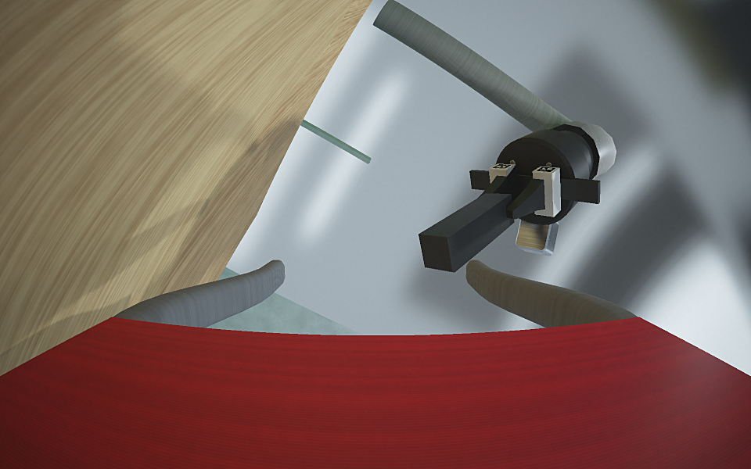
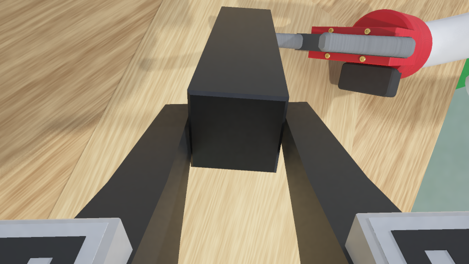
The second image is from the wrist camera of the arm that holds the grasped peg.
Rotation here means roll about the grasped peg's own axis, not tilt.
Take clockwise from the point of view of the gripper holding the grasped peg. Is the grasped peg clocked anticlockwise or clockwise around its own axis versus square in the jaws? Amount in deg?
clockwise, 4 degrees
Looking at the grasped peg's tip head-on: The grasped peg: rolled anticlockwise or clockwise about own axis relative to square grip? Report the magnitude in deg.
anticlockwise, 4 degrees
